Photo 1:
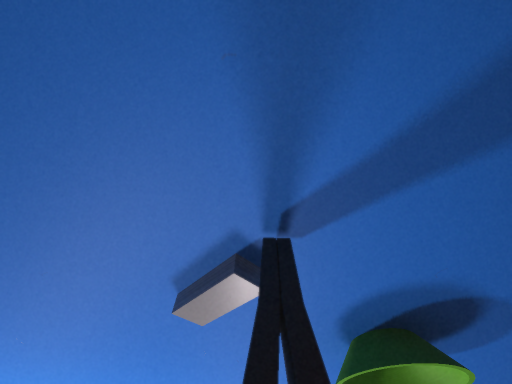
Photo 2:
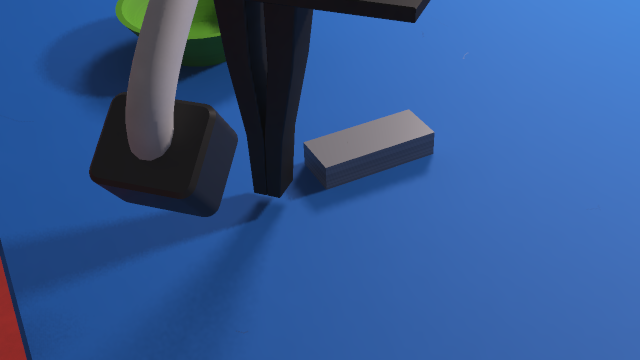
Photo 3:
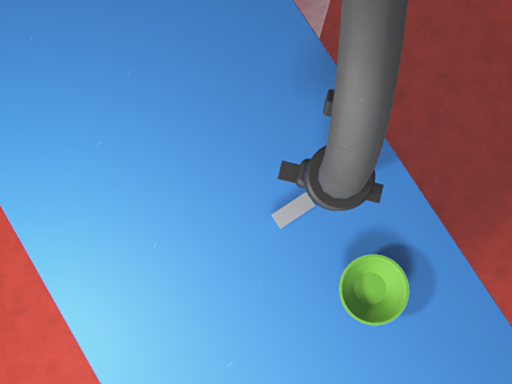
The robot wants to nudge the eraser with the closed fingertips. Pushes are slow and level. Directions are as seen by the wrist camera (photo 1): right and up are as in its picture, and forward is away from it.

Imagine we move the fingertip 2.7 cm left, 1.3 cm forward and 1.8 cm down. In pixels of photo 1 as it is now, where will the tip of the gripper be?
(223, 274)

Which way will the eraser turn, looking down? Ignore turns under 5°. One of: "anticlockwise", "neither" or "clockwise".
anticlockwise

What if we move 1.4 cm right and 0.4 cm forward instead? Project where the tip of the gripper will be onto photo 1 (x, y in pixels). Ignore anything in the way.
(302, 246)

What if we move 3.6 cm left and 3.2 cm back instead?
(178, 270)
